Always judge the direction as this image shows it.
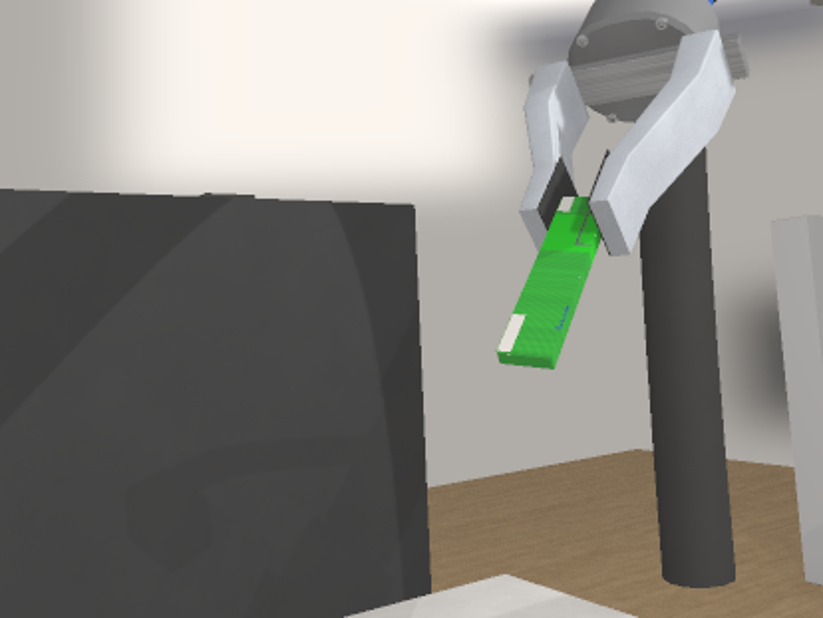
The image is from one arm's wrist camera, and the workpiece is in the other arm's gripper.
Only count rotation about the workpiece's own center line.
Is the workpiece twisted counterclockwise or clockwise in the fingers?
clockwise
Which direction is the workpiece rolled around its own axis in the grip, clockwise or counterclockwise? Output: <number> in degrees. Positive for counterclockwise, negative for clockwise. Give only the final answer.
-11
